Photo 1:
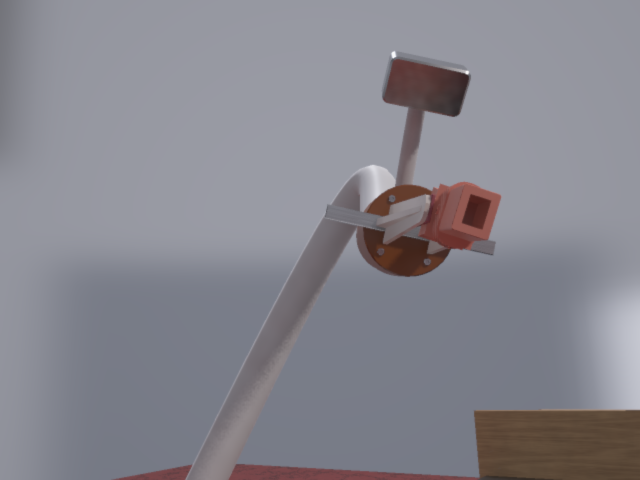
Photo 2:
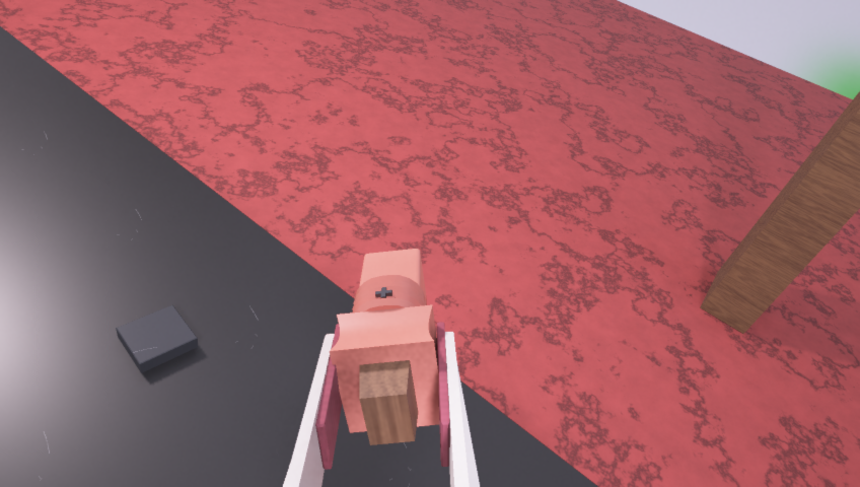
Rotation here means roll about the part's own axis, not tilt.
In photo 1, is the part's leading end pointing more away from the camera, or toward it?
toward
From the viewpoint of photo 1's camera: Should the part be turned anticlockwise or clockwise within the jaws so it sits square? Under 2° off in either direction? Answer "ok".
anticlockwise
